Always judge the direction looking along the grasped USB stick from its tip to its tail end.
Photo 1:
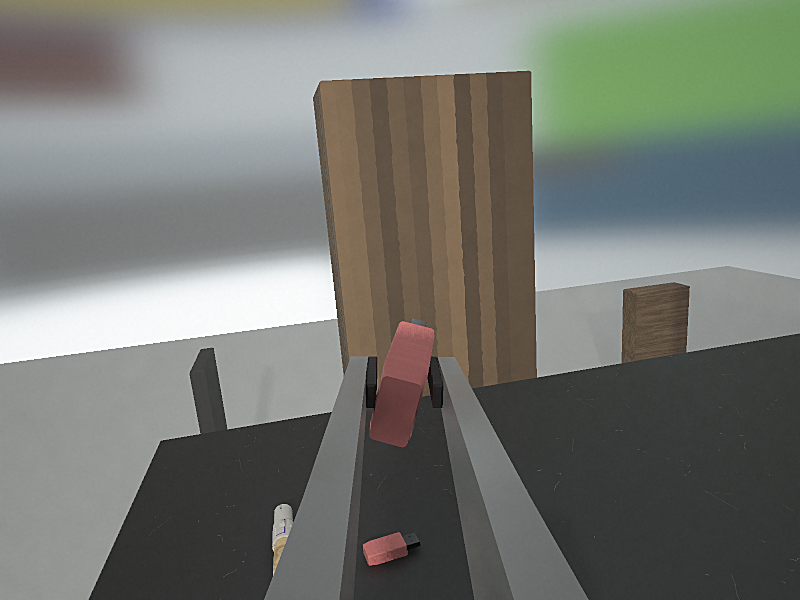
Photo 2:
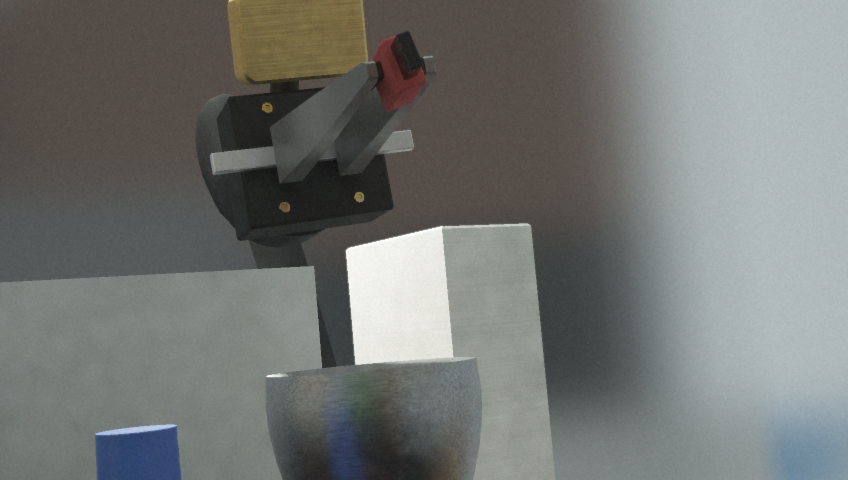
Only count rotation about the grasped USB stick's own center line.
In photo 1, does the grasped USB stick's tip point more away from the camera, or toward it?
away
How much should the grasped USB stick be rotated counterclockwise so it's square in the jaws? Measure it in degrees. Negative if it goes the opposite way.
-12
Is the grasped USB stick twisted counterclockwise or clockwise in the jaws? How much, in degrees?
counterclockwise, 12 deg
